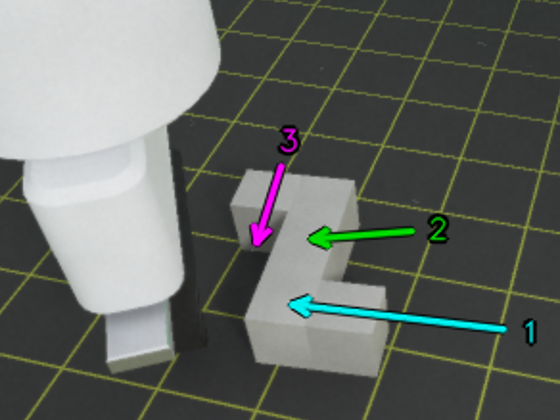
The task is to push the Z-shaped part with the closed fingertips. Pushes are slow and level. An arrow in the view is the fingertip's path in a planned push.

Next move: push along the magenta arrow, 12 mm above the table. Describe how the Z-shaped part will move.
It slides, and turns counterclockwise by about 30° (seen from above).
